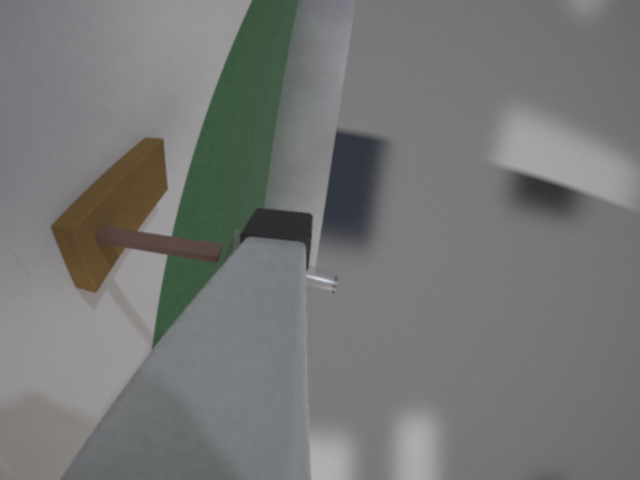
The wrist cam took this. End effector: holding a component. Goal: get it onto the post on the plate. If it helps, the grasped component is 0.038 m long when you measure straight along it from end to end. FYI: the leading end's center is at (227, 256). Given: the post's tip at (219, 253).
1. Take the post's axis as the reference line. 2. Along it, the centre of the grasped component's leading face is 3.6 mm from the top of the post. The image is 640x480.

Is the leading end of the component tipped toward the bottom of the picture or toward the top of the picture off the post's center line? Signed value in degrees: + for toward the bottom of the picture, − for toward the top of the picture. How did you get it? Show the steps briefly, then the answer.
Leading end at (227, 256)
30 mm back along its center line: (312, 278)
If it were straight, that would be at (314, 269)
The difference has a component of 10.3 px toward the bottom of the picture
At about 2.91 px/mm, that's 10.3 / 2.91 = 3.5 mm
Its tail end leans asin(3.5 / 30) = 7° that way, so its leading end points toward the top of the picture
=> -7
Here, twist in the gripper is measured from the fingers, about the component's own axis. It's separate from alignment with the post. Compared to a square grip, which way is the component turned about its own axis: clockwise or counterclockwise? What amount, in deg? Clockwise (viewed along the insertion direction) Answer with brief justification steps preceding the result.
Across its leading end, its midline runs from (221, 274) to (233, 240)
Square in the fingers, that would run from (222, 267) to (232, 247)
So it's rolled about 20° counterclockwise
=> counterclockwise, 20°
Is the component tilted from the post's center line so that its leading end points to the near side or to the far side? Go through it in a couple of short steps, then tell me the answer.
If it were straight, the component would be seen about 79° from end-on
It's seen about 84° from end-on
Its tail end leans 84 - 79 = 5° to the far side, so its leading end points to the near side
=> near side
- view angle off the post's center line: 77°
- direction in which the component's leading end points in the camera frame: [-0.95, -0.26, -0.15]
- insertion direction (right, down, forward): [-0.99, -0.14, -0.07]
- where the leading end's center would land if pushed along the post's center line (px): (217, 255)
